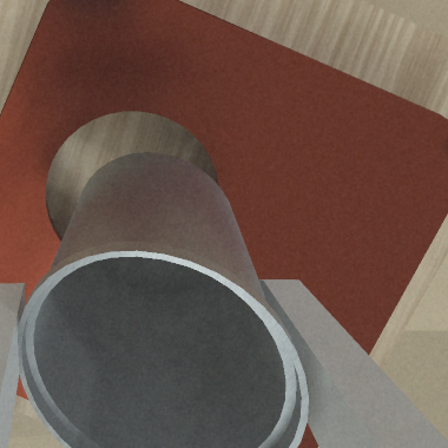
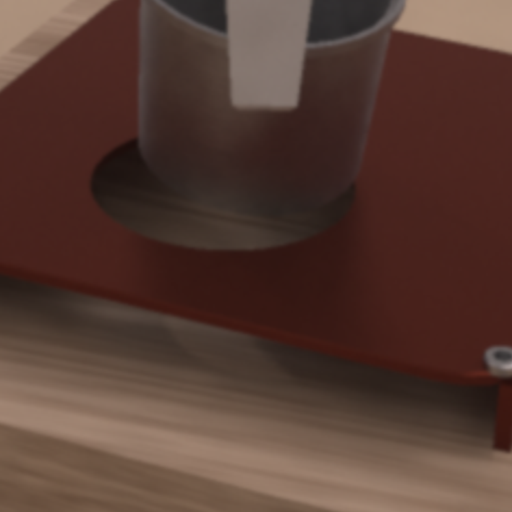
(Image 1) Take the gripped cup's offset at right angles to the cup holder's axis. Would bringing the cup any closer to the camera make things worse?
No
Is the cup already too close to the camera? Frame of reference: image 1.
No
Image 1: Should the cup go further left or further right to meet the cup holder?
left
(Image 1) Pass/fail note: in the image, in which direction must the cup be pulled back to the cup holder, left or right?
Left
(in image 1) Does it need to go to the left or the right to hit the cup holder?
left
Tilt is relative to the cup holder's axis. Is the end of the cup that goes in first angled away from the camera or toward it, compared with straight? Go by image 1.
toward
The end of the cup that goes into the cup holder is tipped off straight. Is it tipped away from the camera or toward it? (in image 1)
toward
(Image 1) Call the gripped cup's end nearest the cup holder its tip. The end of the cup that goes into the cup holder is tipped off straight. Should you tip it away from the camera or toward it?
away
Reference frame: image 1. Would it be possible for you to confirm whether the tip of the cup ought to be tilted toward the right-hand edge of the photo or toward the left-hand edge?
It ought to be tilted toward the left-hand edge.
